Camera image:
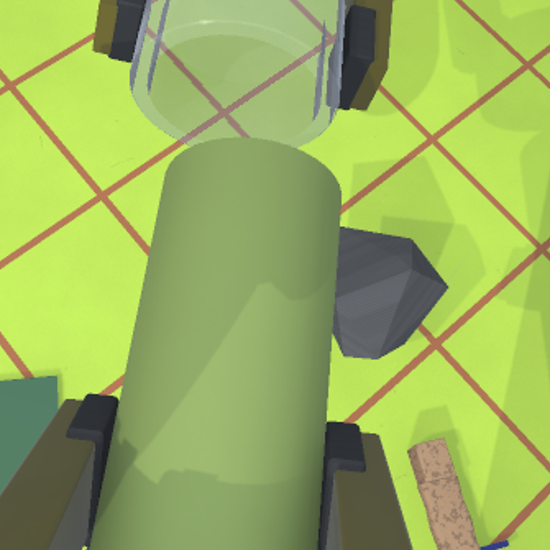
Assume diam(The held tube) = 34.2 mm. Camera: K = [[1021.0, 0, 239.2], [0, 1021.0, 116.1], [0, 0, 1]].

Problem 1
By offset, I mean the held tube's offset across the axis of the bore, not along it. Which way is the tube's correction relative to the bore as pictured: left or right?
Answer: Left
